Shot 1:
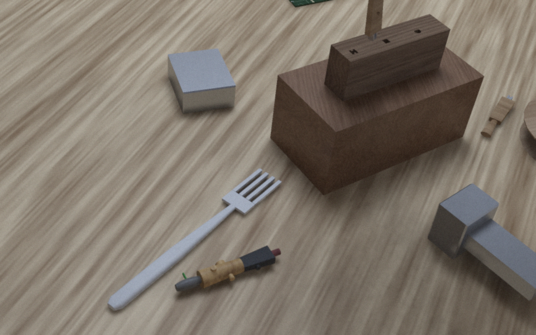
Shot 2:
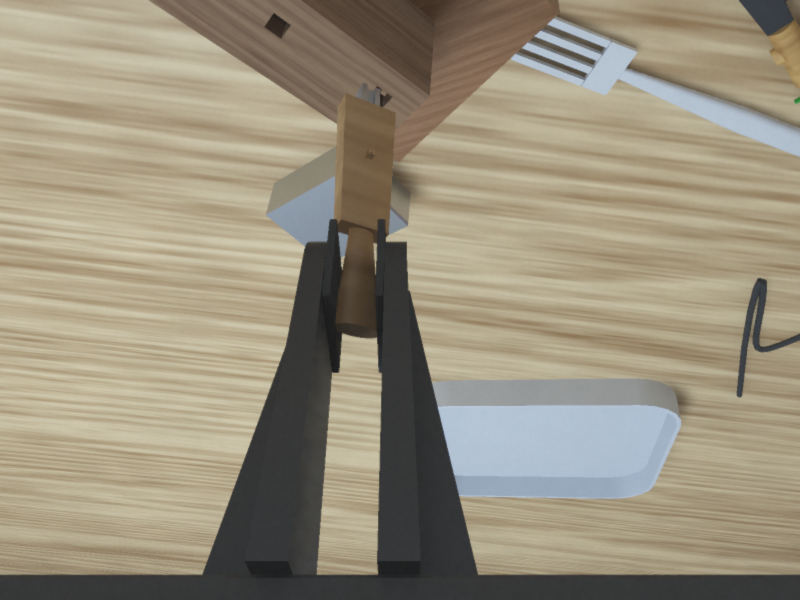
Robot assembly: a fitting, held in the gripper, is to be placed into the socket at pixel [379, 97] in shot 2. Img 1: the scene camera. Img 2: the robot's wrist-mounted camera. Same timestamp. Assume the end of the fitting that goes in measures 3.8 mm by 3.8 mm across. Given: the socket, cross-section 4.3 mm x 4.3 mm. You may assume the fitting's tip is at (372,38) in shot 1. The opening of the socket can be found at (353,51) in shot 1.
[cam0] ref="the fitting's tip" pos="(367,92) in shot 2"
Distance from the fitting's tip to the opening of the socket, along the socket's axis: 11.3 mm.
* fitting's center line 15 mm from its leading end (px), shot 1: (374,17)
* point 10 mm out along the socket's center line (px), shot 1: (356,37)
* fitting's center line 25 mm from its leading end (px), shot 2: (363,187)
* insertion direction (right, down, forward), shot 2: [0.07, -0.80, 0.60]
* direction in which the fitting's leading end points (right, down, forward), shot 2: [0.01, -0.85, 0.52]
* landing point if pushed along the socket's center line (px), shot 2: (372,59)
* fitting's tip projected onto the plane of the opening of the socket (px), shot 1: (368,54)
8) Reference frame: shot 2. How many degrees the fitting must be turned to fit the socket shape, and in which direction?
11° clockwise
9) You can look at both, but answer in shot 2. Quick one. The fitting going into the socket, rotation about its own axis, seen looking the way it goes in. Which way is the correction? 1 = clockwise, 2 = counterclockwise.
1
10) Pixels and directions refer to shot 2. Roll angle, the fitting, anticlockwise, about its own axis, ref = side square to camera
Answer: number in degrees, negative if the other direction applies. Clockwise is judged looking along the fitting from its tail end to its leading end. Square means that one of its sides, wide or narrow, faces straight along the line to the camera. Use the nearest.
-22
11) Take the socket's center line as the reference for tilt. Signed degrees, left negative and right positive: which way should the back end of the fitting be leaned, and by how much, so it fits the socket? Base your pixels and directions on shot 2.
-4°
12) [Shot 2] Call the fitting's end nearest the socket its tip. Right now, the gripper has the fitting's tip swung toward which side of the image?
Left
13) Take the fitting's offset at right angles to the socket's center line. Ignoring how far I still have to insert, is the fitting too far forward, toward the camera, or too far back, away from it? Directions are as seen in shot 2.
It's too far forward.
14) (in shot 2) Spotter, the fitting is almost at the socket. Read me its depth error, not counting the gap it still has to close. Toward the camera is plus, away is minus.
+9.1 mm
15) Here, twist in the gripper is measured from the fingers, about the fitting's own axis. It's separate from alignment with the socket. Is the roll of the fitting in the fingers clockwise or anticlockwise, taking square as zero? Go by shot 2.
clockwise
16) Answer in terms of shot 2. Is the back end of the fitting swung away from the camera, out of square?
Yes
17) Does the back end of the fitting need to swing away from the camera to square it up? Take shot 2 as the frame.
No
